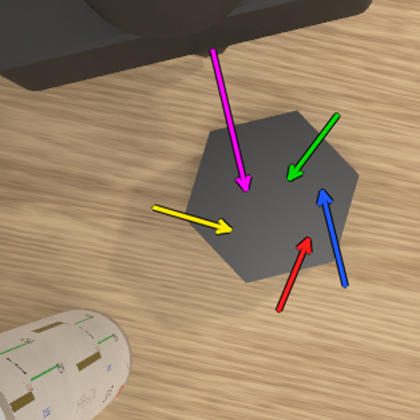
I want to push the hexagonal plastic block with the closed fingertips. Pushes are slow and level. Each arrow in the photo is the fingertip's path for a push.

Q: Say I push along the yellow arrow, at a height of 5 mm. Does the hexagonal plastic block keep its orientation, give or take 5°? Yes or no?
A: No
